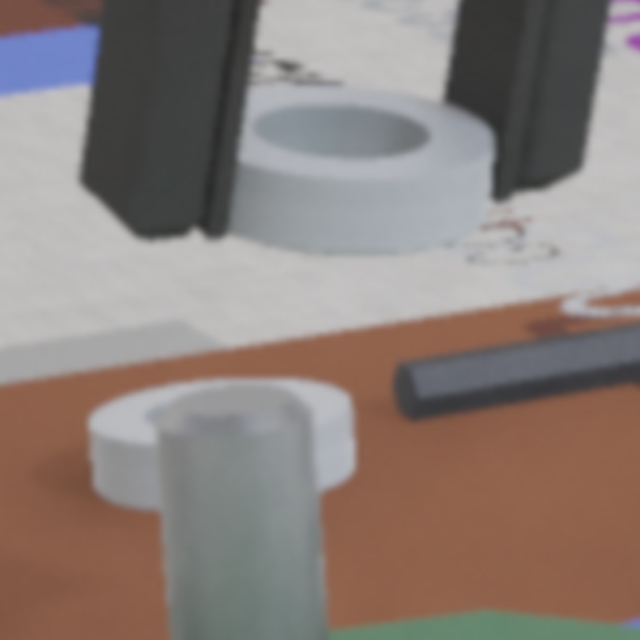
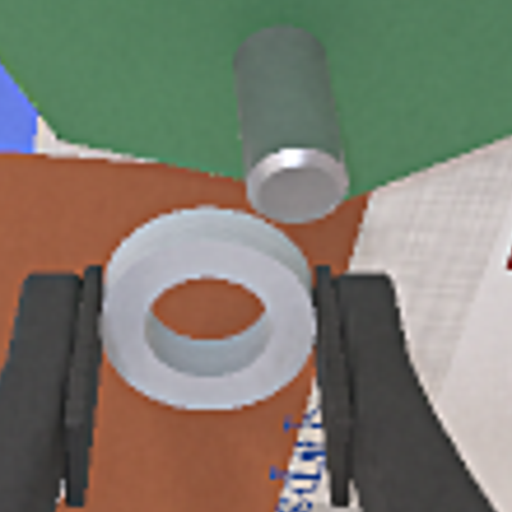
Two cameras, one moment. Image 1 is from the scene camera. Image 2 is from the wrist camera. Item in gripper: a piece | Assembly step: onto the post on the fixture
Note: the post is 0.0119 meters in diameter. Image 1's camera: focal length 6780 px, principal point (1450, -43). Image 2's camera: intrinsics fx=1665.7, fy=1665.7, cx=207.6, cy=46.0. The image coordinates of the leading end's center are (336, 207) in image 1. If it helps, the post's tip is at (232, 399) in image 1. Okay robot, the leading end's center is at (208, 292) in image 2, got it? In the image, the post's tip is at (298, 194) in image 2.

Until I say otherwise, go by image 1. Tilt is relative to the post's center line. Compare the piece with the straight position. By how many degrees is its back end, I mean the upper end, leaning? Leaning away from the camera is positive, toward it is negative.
-6.2°
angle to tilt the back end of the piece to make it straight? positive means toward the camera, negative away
-6.2°
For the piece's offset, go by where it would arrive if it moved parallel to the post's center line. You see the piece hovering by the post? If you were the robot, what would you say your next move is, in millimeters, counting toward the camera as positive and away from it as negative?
+7.2 mm
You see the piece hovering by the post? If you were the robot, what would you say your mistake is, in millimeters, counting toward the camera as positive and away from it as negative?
-7.2 mm
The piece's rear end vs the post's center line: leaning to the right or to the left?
right
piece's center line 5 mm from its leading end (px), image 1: (340, 146)
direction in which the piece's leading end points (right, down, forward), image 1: [-0.11, 0.96, 0.27]
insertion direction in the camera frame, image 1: [0.03, 0.98, 0.19]
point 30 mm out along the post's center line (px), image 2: (326, 399)
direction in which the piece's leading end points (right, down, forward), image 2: [0.01, -0.50, 0.87]
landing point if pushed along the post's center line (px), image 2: (202, 211)
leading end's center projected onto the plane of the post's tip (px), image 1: (346, 367)
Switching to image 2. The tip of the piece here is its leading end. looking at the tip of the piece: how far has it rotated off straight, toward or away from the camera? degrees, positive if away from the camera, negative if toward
+9.1°
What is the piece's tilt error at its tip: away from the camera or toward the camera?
The tip is off by 9.1° away from the camera.
